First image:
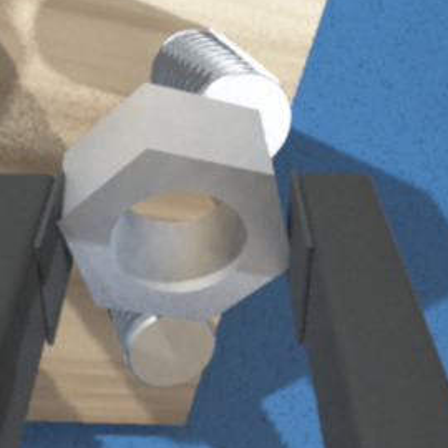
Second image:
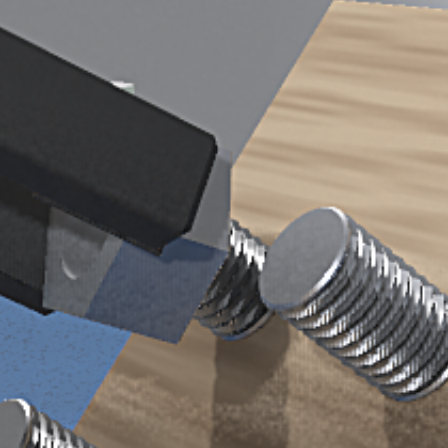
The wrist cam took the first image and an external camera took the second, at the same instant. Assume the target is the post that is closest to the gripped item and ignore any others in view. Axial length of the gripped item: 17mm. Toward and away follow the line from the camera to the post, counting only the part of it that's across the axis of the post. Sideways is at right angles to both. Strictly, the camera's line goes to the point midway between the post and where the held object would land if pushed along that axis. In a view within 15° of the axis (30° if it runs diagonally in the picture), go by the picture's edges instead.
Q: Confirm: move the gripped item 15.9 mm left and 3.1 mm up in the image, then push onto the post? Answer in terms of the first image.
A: Not yet. That move goes the wrong way. Swing the gripped item's rear end 12° right and 13° up in the image, pivoting on its leading end. Move the gripped item 15.9 mm right and 3.1 mm up in the image. Then guide it straight on.
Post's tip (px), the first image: [243, 124]
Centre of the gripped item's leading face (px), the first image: [174, 175]
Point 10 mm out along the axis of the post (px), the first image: [262, 144]
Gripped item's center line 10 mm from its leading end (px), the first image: [177, 214]
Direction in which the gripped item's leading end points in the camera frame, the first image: [-0.06, -0.68, 0.73]
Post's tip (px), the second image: [300, 255]
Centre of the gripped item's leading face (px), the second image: [182, 244]
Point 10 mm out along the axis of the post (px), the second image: [259, 223]
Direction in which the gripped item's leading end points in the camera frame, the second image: [0.87, 0.24, 0.44]
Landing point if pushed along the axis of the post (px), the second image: [230, 280]
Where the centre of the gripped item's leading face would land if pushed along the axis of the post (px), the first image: [158, 149]
